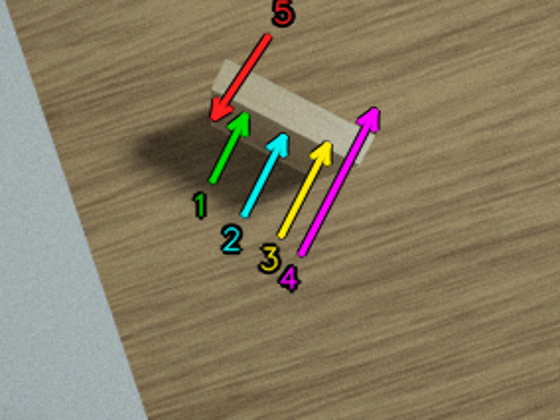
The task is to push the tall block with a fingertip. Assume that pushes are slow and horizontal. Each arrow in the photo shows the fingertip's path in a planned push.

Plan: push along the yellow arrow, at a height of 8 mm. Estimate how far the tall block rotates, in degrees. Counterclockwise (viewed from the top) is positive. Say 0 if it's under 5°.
26
